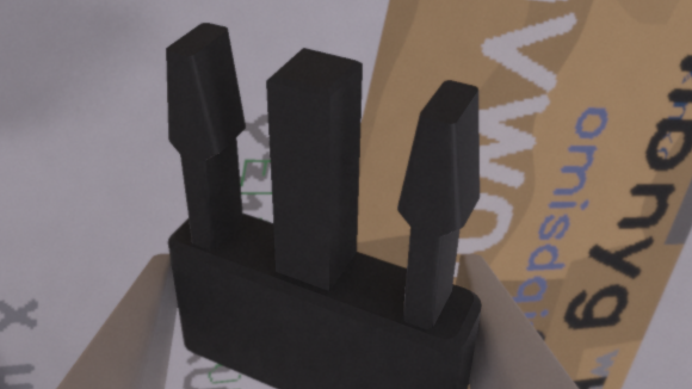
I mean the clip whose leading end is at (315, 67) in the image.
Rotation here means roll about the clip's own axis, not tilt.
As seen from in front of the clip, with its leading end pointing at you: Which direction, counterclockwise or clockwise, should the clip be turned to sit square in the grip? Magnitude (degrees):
counterclockwise, 27.3°

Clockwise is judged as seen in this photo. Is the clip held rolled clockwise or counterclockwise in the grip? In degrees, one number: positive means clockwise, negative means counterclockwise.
+27.3

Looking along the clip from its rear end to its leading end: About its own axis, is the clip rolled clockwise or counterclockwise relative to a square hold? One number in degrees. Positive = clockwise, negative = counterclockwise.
-27.3
